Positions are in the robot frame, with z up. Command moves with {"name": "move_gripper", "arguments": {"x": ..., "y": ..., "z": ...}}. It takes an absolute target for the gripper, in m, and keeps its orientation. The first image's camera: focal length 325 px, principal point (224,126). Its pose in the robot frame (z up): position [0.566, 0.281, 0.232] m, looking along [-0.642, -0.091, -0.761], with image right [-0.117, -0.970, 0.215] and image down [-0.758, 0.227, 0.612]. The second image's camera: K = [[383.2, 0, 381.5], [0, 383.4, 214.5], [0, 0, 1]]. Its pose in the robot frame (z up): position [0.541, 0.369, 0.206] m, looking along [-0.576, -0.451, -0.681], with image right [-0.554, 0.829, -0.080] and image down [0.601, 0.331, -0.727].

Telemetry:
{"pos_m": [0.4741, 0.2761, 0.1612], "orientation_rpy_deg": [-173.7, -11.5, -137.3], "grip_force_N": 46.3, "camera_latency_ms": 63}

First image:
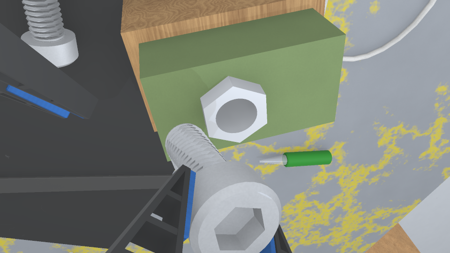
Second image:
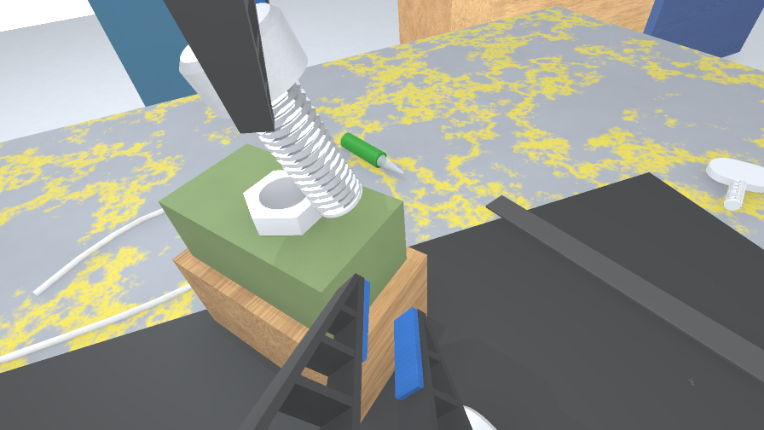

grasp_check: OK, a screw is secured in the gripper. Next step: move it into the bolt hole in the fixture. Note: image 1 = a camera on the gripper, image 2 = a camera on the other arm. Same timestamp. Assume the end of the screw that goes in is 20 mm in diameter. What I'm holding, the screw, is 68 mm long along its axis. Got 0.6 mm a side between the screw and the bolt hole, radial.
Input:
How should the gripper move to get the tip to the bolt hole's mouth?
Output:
{"name": "move_gripper", "arguments": {"x": 0.4780, "y": 0.2484, "z": 0.1565}}
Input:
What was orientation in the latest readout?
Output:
[-173.7, -11.5, -137.3]
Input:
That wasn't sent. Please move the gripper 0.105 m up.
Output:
{"name": "move_gripper", "arguments": {"x": 0.4741, "y": 0.2761, "z": 0.2662}}
